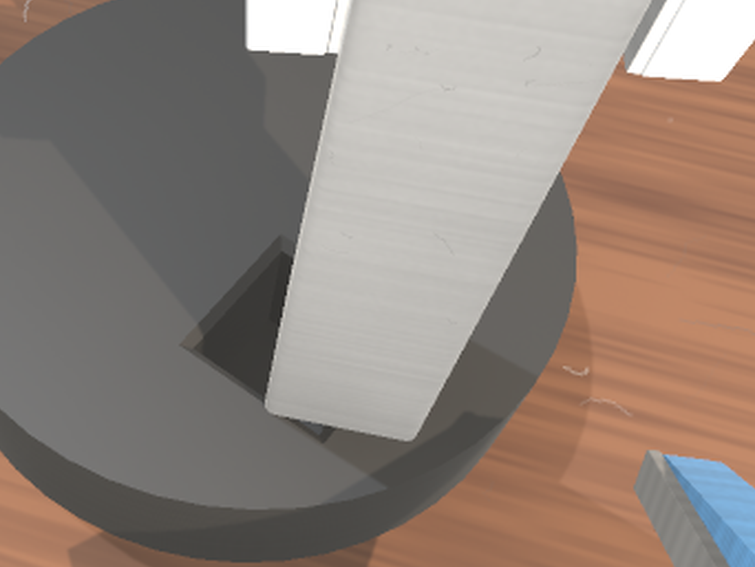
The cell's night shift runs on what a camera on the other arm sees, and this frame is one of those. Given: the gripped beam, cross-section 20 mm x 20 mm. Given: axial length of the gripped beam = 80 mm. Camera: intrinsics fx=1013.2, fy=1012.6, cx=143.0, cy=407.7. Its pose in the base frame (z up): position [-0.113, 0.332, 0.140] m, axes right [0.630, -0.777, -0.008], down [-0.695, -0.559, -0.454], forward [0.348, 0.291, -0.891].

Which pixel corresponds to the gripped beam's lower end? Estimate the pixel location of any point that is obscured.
[349, 362]
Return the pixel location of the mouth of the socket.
[300, 333]
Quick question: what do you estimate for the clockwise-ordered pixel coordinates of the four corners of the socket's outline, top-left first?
[282, 245], [407, 323], [320, 430], [193, 343]
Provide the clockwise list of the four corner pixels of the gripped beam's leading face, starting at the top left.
[287, 287], [431, 314], [415, 443], [262, 412]
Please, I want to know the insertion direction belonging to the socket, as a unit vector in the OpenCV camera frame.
[0.01, 0.45, 0.89]
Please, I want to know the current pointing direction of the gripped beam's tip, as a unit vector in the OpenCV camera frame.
[0.01, 0.45, 0.89]
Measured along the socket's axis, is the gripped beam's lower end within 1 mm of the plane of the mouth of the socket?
yes
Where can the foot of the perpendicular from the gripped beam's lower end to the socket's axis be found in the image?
[301, 332]
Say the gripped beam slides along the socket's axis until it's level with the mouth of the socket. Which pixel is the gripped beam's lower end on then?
[349, 362]
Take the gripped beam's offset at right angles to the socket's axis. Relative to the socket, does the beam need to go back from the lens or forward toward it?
Back from the lens, 2.5 mm.
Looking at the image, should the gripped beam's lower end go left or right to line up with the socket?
left
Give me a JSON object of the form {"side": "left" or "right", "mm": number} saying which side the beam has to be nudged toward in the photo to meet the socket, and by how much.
{"side": "left", "mm": 7.3}
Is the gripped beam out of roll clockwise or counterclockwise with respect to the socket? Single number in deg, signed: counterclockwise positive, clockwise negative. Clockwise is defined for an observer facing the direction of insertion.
+25.9
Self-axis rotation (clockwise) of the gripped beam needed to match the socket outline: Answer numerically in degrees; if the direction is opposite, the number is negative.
+25.9
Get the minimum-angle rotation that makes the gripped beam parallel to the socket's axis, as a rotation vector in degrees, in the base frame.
[0, 0, 0]
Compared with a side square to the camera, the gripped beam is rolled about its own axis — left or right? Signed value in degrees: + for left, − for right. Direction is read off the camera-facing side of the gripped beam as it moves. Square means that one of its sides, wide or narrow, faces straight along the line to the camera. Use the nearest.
-8.5
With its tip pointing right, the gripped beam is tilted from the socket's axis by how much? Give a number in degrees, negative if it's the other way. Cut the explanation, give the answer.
0.0
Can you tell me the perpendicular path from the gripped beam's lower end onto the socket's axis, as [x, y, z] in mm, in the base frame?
[-0.2, 7.7, 0.0]
